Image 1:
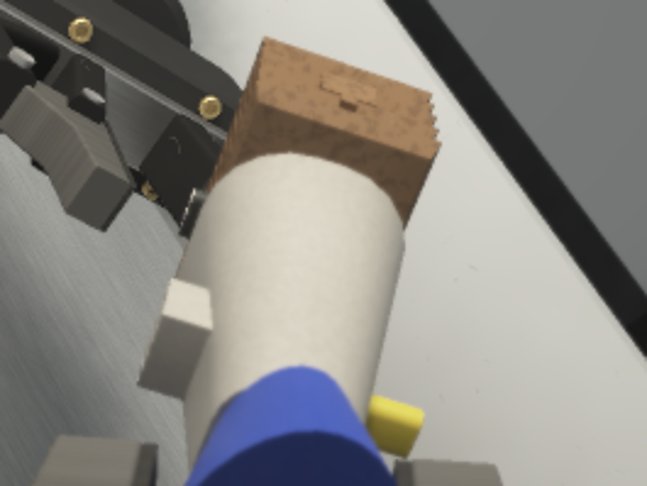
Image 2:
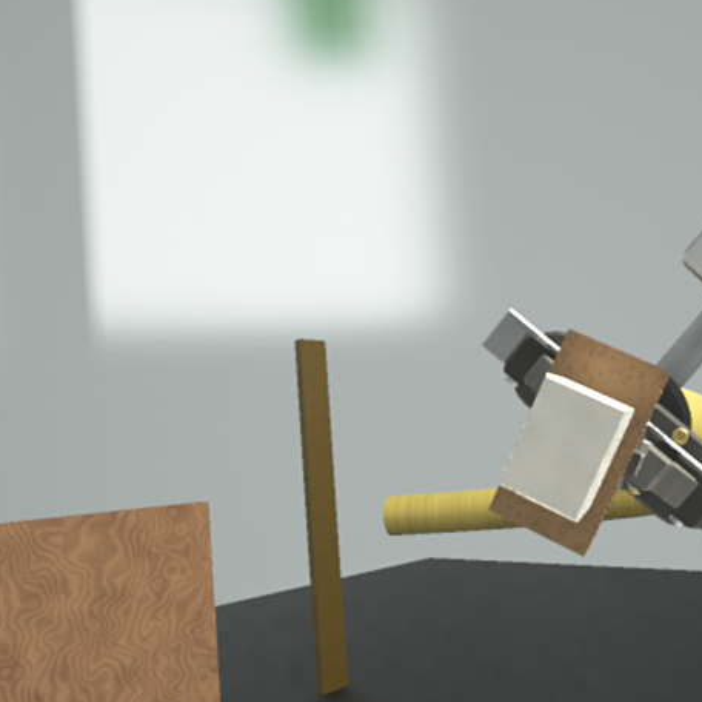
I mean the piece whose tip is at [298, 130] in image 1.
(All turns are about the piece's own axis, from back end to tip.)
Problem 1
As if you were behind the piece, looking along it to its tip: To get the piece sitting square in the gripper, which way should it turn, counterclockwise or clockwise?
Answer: Counterclockwise

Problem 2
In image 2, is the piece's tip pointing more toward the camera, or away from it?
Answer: Toward

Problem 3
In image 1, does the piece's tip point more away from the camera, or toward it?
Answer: Away

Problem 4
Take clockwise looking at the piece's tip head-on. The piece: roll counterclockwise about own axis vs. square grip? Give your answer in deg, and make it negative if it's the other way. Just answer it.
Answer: 16
